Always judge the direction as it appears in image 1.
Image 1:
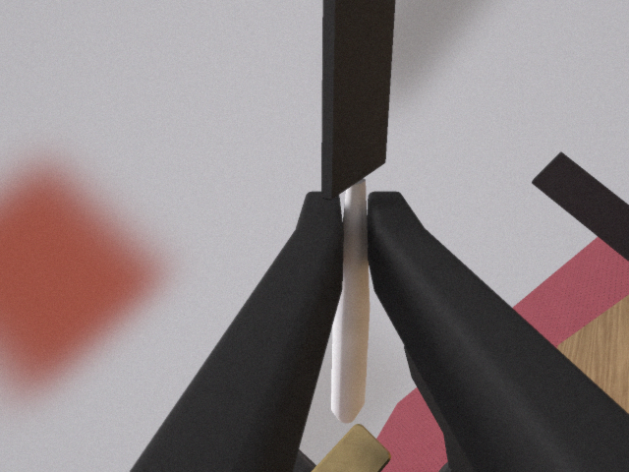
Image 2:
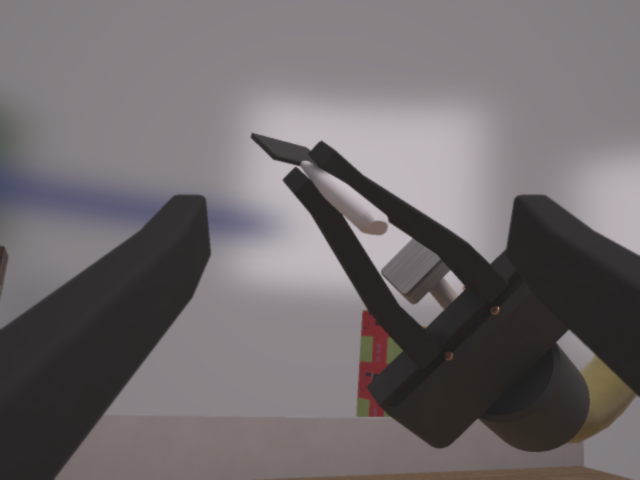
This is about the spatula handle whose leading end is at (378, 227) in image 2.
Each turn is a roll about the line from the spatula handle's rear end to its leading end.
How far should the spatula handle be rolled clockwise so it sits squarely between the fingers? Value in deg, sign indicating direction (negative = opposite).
-28.9

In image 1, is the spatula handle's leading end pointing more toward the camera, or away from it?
away
